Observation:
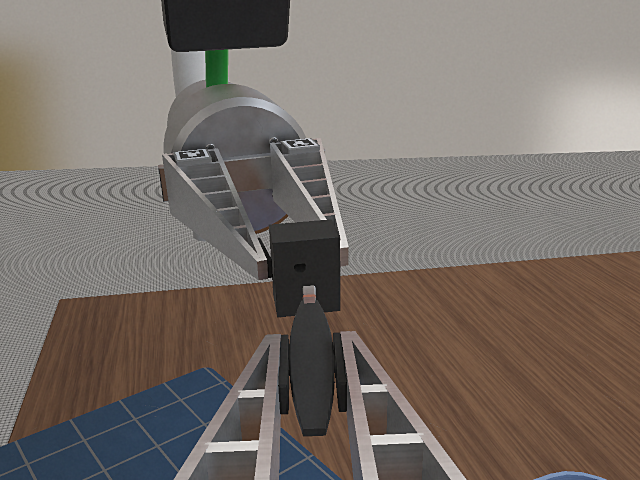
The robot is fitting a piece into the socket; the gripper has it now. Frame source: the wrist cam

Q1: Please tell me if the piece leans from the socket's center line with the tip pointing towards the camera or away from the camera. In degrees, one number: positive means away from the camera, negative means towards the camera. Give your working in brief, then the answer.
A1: If it were straight, the piece would be seen about 30° from end-on
It's seen about 27° from end-on
Its back end leans 30 - 27 = 3° towards the camera, so its tip points away from the camera
Answer: 3

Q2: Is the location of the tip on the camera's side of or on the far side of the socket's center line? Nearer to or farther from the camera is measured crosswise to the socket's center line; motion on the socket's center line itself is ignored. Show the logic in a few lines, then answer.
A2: Tip at (309, 288), socket at (300, 267)
Gap along the axis ≈ 28.3 mm
Pushed straight in, it lands at (296, 248)
Its miss has a component of 18.7 px towards the camera
Scale that way ≈ 2.6 px/mm
Offset = 18.7 / 2.6 = 7.2 mm
Answer: camera's side

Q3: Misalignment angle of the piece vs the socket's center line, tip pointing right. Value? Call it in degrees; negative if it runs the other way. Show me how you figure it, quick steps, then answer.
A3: Tip at (309, 288)
50 mm back along its center line: (312, 394)
If it were straight, that would be at (342, 399)
The difference has a component of 27.0 px left
At about 4.62 px/mm, that's 27.0 / 4.62 = 5.8 mm
Its back end leans asin(5.8 / 50) = 7° that way, so its tip points right
Answer: 7

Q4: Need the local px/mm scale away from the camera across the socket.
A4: 2.6

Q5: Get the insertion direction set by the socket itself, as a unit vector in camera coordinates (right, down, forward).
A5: [-0.16, -0.41, 0.90]

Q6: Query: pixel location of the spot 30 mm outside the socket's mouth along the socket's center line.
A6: (313, 312)

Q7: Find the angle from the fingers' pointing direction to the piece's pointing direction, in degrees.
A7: 0

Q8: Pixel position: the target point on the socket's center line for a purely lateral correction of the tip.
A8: (312, 309)
